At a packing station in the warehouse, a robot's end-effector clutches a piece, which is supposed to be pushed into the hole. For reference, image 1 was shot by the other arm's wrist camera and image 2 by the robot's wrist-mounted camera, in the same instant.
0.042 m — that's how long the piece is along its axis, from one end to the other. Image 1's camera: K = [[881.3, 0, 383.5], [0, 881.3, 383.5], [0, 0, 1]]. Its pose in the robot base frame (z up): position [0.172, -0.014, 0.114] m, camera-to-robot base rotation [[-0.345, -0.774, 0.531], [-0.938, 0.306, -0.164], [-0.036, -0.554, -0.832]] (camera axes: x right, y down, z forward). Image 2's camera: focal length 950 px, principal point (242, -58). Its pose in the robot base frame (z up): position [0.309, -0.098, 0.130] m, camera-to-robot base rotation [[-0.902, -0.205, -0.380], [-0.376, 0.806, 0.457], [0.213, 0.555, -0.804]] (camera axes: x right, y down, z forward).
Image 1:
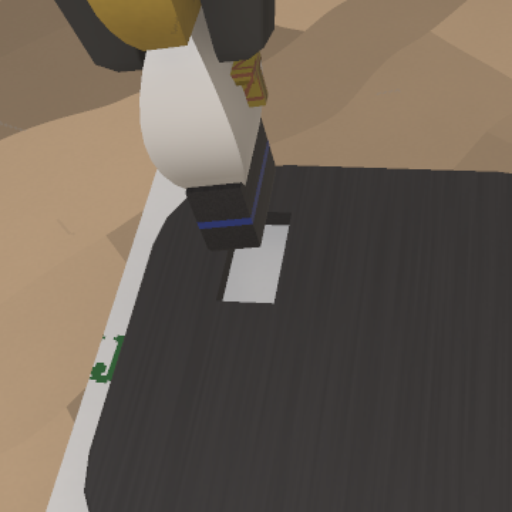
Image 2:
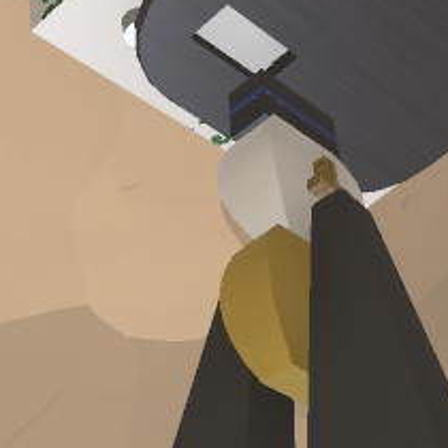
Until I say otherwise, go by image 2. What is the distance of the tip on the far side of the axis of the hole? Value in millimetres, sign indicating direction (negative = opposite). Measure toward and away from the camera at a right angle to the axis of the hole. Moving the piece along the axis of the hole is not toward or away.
2.1

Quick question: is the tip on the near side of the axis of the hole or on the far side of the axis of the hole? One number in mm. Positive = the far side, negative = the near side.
2.1

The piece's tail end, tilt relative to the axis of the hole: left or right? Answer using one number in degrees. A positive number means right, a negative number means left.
-9.1

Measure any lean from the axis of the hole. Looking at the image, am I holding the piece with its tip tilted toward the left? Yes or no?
No

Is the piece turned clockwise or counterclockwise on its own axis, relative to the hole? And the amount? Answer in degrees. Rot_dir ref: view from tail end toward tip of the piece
2.8° counterclockwise

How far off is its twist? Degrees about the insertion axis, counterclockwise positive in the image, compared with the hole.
+2.8

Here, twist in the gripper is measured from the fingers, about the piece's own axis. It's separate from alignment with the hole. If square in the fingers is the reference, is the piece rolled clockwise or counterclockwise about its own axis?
counterclockwise
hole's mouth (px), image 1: (255, 255)
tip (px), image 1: (244, 210)
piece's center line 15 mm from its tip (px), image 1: (206, 101)
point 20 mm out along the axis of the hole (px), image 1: (227, 136)
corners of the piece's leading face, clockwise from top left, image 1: (230, 177), (275, 172), (260, 247), (211, 251)
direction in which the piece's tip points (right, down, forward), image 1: [0.15, 0.64, 0.76]
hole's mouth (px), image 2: (245, 47)
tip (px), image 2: (281, 104)
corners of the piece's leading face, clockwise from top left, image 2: (230, 91), (261, 68), (330, 117), (299, 138)
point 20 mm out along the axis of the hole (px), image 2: (278, 146)
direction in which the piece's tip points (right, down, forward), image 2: [-0.05, -0.58, 0.81]
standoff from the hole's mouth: 11.2 mm
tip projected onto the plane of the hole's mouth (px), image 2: (262, 52)
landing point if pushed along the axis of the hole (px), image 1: (259, 271)

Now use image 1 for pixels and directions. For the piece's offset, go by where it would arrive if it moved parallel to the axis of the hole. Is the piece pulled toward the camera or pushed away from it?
pulled

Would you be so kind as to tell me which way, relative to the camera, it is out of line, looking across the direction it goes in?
Toward the camera

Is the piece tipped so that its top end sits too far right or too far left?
left

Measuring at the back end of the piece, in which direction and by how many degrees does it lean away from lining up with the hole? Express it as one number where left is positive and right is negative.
+5.1°
